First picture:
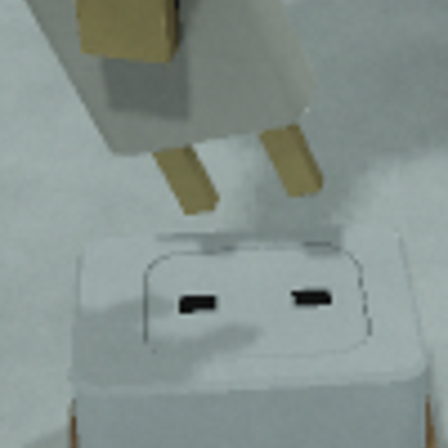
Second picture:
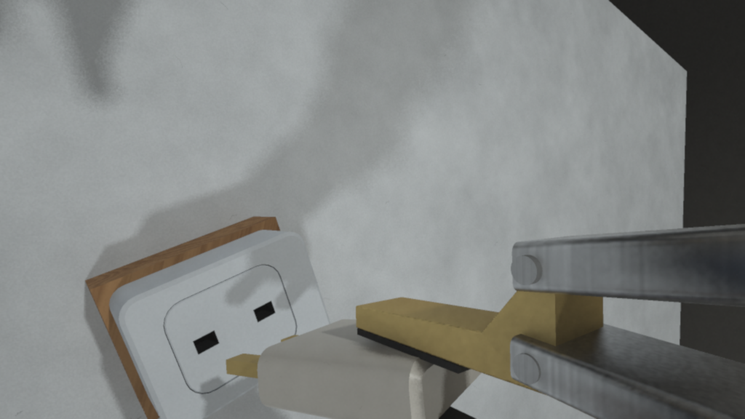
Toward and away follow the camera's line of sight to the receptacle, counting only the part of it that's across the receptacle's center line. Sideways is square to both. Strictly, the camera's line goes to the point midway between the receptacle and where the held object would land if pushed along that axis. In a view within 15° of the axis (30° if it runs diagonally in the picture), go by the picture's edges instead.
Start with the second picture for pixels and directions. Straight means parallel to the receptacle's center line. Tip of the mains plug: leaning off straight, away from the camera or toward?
Toward
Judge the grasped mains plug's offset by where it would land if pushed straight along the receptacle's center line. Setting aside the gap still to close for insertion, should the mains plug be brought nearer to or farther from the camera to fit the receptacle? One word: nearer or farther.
nearer
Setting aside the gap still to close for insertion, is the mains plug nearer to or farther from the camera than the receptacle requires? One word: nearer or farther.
farther
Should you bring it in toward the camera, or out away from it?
In toward the camera
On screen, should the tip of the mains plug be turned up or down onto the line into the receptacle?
up
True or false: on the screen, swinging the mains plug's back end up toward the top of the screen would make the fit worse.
True
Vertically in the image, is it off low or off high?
Low
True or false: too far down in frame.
True
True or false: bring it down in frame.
False
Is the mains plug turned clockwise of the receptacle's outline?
Yes.
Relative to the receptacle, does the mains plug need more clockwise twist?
No.
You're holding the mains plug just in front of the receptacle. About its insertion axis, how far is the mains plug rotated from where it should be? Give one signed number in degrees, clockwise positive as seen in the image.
+19°
